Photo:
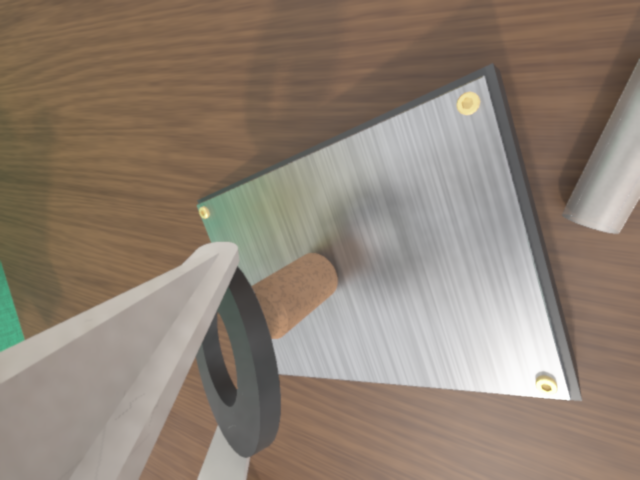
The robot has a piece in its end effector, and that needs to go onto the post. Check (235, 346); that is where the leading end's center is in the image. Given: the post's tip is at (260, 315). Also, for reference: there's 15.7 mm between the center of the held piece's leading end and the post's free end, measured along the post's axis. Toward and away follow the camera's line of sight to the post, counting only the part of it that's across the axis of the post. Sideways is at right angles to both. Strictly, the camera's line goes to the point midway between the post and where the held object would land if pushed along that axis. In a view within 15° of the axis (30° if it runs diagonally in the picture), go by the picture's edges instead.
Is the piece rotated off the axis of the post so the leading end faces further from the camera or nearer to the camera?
Nearer
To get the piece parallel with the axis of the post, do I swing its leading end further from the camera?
Yes
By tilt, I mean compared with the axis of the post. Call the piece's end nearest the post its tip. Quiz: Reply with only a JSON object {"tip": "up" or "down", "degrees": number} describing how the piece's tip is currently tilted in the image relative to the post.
{"tip": "down", "degrees": 17.6}
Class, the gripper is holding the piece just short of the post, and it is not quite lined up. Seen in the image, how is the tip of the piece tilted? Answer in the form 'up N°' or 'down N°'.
down 17.6°
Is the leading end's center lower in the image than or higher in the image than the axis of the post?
Lower
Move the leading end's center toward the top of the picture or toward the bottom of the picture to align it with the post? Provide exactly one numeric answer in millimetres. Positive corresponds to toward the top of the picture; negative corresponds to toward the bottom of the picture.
3.3
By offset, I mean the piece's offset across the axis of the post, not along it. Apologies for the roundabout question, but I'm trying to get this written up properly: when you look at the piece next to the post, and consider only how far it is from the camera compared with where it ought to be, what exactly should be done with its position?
Move it farther from the camera
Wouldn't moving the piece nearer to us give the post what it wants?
No
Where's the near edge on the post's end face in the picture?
(273, 305)
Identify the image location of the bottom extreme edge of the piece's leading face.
(263, 446)
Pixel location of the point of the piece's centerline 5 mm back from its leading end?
(218, 352)
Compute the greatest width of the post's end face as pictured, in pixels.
49 px
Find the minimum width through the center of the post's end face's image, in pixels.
30 px
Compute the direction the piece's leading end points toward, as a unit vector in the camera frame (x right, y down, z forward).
[0.79, -0.13, 0.60]
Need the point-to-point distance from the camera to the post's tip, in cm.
11.9 cm
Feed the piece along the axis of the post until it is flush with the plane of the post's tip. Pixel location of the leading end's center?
(269, 320)
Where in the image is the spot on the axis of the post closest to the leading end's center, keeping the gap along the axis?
(225, 340)
